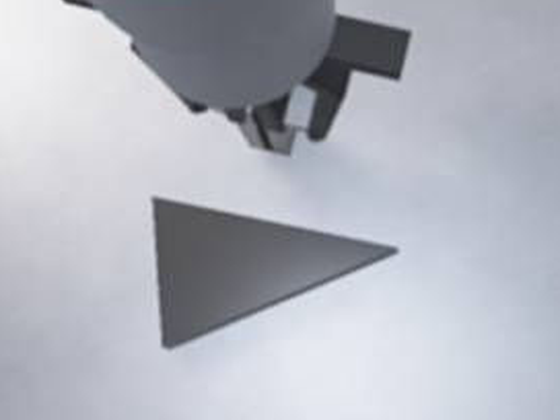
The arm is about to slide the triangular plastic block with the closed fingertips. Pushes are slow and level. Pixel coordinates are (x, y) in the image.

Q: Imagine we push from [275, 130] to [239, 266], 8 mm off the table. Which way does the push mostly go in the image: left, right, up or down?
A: down

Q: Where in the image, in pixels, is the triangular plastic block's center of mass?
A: [240, 266]

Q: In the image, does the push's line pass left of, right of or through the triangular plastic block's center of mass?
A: Through it

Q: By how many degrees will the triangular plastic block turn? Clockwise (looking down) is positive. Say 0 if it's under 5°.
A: 0
